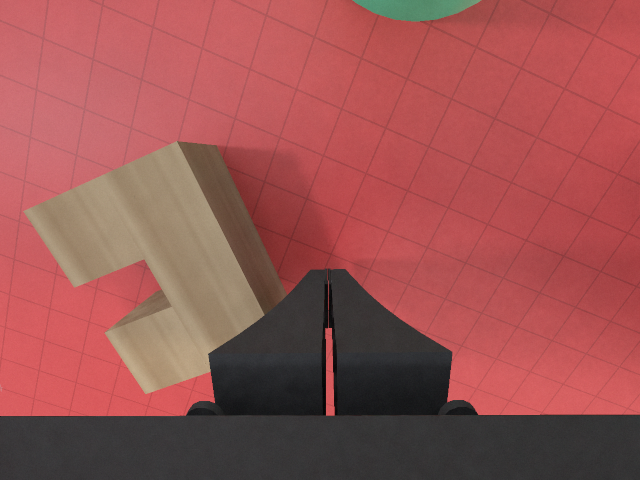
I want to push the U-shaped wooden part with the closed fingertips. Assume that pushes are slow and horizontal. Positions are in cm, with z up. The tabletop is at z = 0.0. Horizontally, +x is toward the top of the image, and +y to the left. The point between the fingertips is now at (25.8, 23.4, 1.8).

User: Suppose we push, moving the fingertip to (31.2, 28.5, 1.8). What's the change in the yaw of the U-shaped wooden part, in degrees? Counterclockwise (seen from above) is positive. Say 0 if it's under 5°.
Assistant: 14

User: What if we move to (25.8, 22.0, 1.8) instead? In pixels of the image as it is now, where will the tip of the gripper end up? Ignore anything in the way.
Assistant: (364, 288)
